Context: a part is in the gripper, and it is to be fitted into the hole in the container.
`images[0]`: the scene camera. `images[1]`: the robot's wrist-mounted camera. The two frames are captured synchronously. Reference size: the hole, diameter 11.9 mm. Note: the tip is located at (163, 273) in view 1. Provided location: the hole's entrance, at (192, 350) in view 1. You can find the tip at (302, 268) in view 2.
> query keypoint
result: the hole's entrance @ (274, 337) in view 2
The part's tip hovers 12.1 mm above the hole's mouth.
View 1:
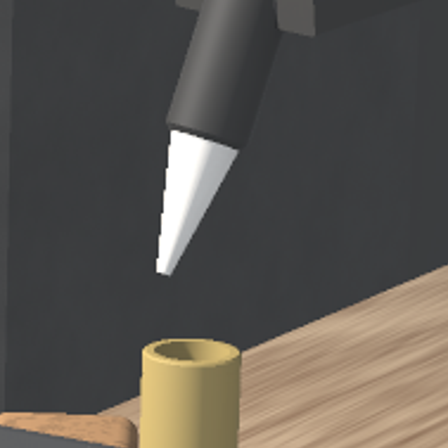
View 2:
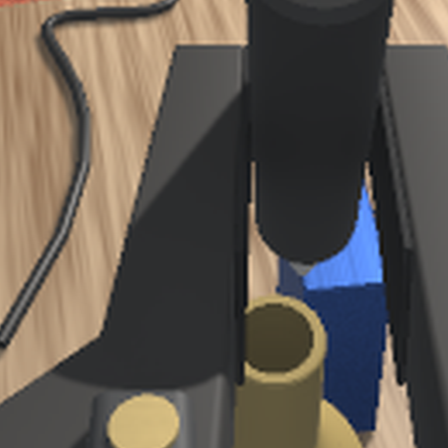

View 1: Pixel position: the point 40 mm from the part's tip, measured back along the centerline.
(240, 28)
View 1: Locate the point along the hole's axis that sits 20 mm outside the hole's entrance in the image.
(196, 226)
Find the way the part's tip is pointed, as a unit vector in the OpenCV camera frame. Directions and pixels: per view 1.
[-0.30, 0.95, 0.01]
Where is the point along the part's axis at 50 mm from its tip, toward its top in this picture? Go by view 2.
(311, 122)
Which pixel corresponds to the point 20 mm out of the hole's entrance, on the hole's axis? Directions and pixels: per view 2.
(277, 248)
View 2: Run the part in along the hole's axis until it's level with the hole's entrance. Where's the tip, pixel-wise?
(299, 320)
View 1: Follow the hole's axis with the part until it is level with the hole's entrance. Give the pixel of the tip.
(161, 348)
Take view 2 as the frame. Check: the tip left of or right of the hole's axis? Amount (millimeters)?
right, 3.7 mm
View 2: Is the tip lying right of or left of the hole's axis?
right
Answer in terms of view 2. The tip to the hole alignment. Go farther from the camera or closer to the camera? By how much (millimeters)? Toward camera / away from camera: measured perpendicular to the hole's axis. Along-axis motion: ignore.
closer, 3.2 mm
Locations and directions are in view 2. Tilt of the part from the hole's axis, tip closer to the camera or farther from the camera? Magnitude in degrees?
farther, 20.8°
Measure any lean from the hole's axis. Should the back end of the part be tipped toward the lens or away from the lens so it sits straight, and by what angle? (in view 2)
Away from the lens, 20.8°
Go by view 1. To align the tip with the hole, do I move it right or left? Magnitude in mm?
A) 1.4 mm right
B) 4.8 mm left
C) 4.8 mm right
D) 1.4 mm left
C
